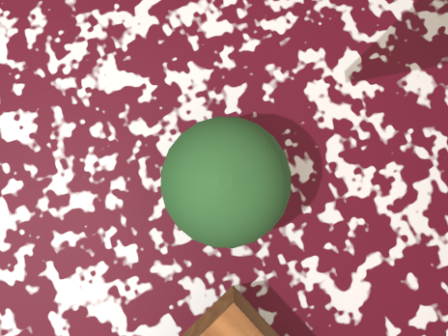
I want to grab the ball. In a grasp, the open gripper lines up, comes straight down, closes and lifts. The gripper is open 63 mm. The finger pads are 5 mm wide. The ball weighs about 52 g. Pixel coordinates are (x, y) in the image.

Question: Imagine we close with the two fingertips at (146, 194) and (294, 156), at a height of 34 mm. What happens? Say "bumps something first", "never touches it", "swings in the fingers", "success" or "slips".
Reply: success
